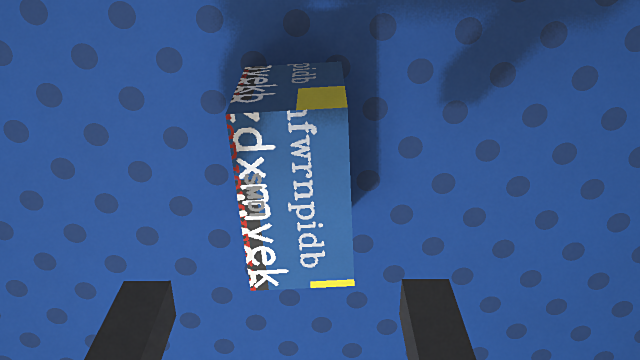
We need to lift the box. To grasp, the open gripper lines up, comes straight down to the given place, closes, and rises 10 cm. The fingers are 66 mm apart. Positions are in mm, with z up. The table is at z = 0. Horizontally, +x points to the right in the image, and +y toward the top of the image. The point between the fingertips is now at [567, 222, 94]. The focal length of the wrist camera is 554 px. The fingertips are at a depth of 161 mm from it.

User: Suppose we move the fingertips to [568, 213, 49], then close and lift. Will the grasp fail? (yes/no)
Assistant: no
